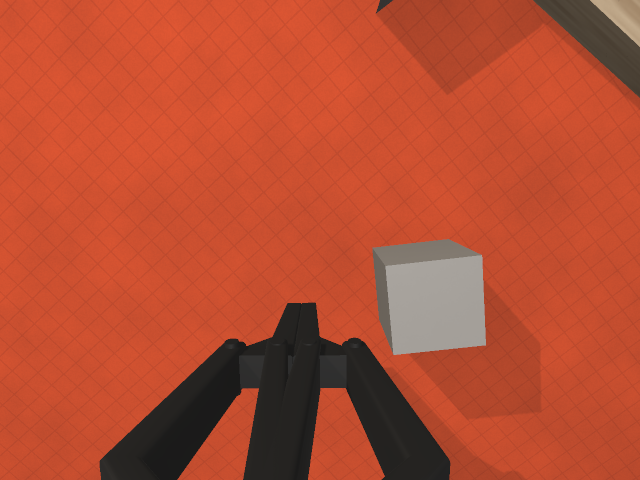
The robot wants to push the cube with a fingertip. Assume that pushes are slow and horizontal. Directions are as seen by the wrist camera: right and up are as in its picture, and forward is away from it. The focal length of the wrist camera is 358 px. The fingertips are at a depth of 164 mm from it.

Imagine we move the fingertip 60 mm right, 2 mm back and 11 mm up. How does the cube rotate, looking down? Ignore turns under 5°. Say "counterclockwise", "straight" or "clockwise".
clockwise

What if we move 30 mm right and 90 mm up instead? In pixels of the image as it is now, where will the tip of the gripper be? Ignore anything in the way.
(367, 118)
